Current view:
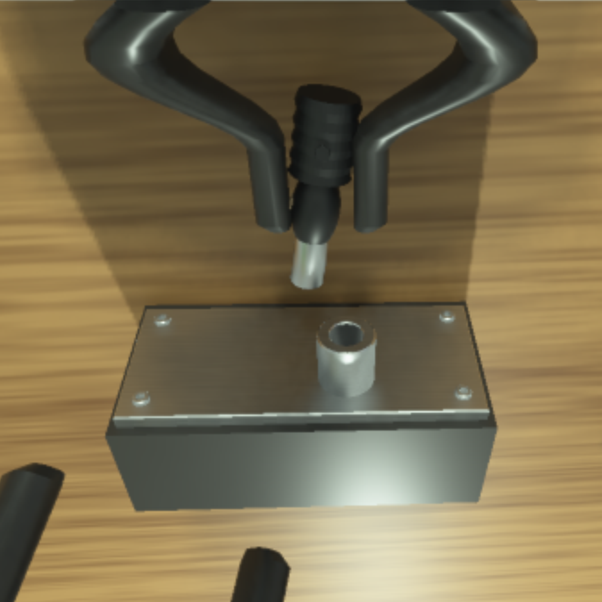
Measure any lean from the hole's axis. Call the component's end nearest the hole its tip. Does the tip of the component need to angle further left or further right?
Further right
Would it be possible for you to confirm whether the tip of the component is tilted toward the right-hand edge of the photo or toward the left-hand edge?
It is tilted toward the left-hand edge.
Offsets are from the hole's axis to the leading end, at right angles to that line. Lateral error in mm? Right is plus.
-9 mm
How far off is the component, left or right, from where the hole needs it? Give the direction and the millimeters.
9 mm left
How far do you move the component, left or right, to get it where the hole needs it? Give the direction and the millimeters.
9 mm right
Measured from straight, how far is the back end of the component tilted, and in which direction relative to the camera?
5°, away from the camera
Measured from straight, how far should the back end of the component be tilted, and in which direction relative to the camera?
5°, toward the camera
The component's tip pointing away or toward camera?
toward
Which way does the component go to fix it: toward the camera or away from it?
Toward the camera, 6 mm.
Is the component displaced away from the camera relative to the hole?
Yes
